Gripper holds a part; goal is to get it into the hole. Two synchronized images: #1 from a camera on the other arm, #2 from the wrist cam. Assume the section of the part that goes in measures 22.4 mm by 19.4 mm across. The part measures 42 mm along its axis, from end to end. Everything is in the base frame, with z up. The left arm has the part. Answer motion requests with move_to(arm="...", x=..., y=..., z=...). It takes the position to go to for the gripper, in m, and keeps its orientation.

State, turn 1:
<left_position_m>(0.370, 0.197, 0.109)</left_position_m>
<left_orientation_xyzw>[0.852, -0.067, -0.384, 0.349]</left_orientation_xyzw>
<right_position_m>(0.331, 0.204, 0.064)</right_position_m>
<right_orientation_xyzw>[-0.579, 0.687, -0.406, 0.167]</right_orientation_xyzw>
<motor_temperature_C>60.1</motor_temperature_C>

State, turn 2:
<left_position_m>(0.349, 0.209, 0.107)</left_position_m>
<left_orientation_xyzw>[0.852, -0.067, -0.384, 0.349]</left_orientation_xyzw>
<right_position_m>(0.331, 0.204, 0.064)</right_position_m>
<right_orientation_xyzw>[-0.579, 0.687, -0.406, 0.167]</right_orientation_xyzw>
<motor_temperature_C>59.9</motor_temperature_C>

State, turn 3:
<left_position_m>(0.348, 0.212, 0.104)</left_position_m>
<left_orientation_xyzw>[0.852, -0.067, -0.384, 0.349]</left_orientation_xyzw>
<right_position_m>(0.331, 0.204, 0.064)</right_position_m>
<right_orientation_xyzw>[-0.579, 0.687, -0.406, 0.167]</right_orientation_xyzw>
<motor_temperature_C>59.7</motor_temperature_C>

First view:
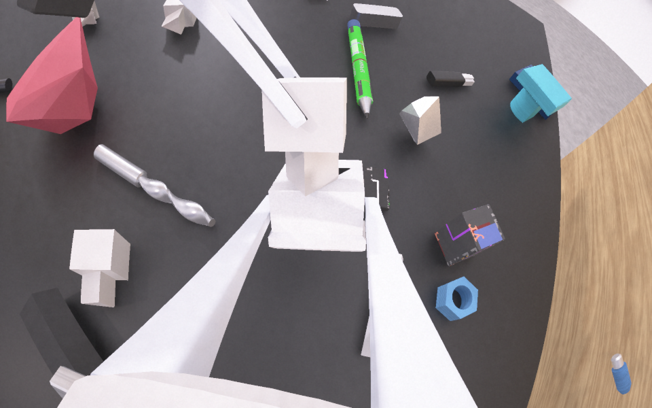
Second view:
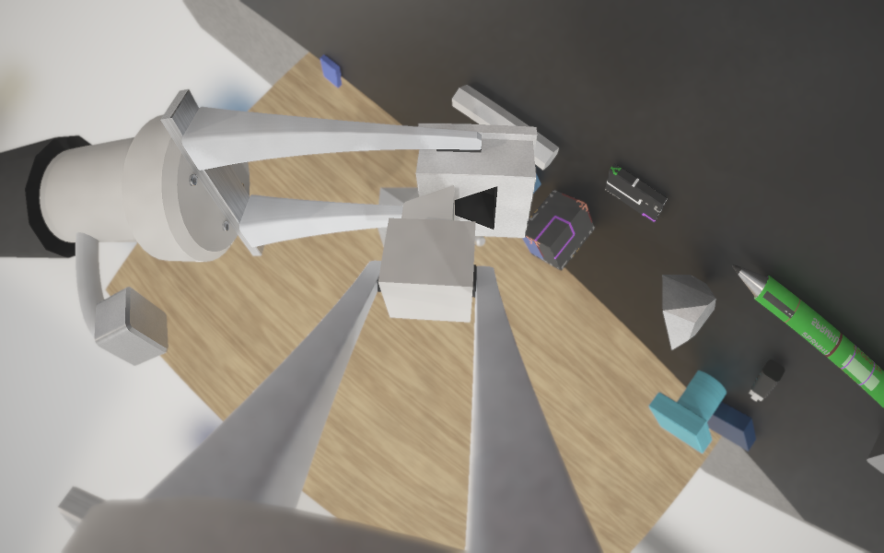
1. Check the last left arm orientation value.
[0.852, -0.067, -0.384, 0.349]
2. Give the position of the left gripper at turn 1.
(0.370, 0.197, 0.109)
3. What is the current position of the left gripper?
(0.348, 0.212, 0.104)
